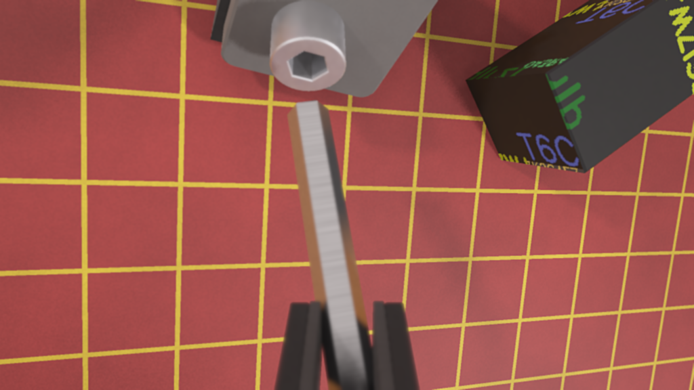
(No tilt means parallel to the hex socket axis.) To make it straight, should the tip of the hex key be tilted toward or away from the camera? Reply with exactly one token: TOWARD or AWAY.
AWAY
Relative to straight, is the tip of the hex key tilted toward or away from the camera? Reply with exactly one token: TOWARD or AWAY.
TOWARD
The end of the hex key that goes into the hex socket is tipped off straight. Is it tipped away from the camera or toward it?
toward
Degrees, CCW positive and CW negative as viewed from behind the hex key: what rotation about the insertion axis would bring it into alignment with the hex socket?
-23°
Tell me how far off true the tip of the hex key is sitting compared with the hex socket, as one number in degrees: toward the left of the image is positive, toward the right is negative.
8°
